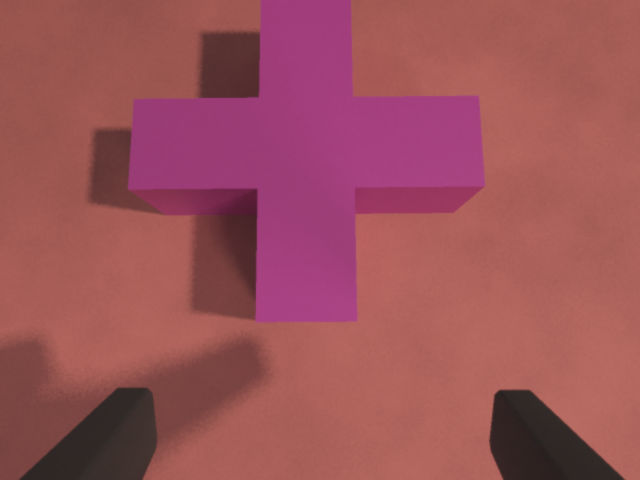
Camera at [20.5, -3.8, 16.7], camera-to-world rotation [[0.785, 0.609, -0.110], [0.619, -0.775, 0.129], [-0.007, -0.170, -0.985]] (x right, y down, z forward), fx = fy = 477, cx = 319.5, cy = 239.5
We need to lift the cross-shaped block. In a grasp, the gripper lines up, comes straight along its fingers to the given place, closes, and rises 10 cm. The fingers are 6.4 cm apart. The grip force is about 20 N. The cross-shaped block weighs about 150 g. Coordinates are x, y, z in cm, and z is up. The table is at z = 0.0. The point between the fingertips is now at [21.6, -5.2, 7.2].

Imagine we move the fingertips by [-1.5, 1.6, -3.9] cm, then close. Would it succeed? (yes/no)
yes

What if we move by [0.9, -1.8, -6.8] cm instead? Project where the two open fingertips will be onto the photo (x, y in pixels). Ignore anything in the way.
[210, 439] and [408, 440]

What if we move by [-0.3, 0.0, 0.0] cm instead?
[144, 407] and [479, 408]

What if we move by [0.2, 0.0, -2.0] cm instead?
[193, 406] and [469, 407]

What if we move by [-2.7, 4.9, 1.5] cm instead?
[193, 109] and [552, 110]

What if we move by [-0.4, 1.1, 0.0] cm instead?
[175, 357] and [505, 358]

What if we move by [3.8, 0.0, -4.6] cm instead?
[316, 474] and [548, 475]

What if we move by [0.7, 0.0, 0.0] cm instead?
[184, 442] and [524, 444]

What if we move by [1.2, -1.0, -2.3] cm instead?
[200, 468] and [476, 470]
